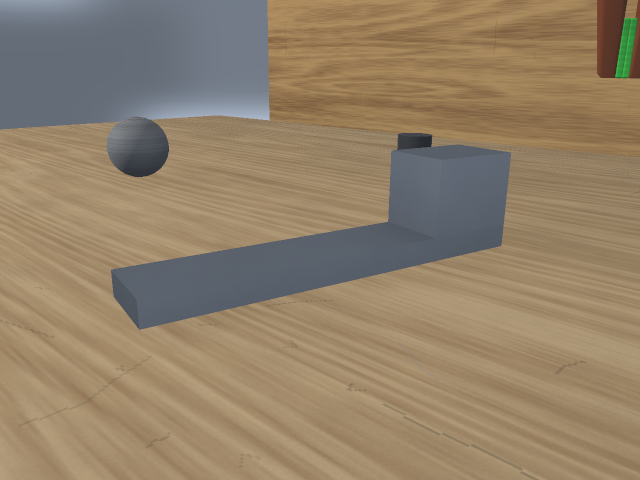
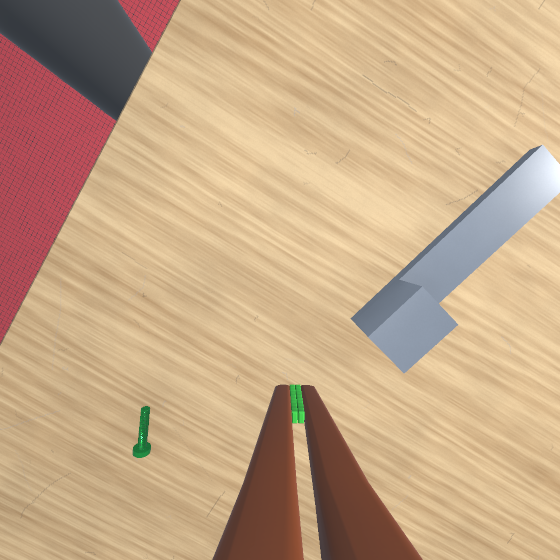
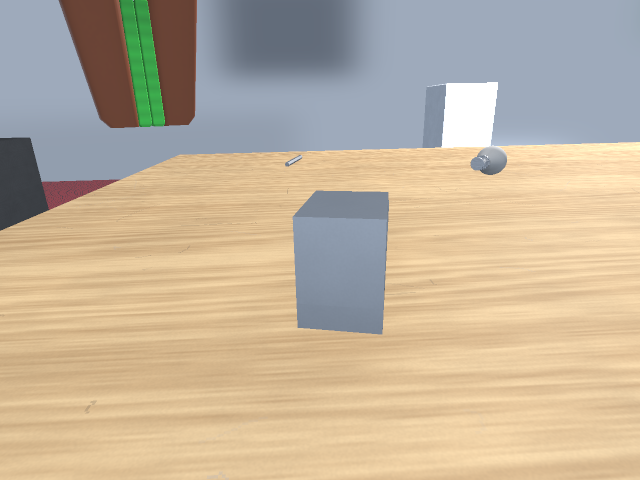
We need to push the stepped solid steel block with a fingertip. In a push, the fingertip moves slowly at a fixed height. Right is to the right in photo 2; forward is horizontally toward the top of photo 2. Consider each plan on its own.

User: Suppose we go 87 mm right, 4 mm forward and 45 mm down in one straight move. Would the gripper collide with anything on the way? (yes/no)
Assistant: yes

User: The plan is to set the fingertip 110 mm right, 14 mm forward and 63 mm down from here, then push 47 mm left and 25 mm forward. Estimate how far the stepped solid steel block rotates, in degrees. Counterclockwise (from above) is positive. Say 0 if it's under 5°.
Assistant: -28

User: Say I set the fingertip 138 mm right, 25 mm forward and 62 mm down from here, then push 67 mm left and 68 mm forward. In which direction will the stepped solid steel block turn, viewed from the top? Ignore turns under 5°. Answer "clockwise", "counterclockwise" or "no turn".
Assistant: counterclockwise

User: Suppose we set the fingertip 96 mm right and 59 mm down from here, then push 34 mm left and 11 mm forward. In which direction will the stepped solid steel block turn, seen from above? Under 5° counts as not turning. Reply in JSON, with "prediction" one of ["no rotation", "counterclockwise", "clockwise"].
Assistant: {"prediction": "clockwise"}

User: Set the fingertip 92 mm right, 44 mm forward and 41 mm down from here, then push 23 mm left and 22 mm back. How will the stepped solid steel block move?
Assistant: It slides along with almost no turn.

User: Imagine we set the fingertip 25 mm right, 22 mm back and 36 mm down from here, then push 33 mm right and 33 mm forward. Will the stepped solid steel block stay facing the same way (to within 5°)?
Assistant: Yes

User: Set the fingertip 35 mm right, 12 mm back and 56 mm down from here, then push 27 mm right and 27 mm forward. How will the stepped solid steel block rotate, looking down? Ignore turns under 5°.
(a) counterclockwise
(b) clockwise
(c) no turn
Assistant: c

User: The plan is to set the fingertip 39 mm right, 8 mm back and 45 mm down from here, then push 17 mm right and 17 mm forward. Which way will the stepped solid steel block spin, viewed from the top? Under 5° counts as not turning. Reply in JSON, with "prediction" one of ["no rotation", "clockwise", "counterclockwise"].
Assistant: {"prediction": "no rotation"}

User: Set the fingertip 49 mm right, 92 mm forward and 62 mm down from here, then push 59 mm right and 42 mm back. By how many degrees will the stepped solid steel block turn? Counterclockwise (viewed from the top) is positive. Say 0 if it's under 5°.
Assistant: -26

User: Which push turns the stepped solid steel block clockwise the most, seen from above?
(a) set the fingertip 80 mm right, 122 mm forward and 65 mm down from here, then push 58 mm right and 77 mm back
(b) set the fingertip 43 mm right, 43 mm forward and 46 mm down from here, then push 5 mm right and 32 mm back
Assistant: (a)

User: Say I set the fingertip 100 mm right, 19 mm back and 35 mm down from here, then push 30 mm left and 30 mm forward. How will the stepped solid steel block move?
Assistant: It slides, and turns clockwise by about 10° (seen from above).

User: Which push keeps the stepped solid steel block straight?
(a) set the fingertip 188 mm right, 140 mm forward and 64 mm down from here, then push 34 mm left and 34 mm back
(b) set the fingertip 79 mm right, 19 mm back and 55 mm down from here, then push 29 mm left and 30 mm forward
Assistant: (a)
